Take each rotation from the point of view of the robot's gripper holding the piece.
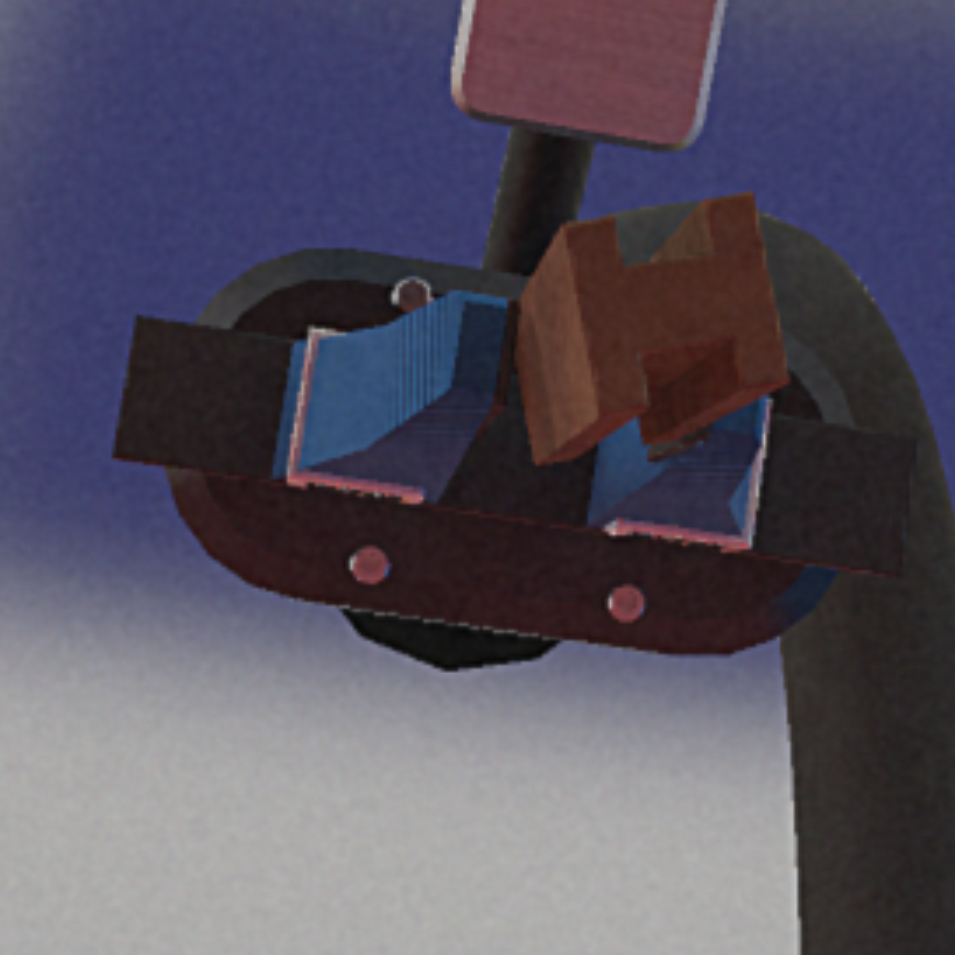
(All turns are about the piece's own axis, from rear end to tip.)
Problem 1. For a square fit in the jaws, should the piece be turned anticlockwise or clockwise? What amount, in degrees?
anticlockwise, 19°
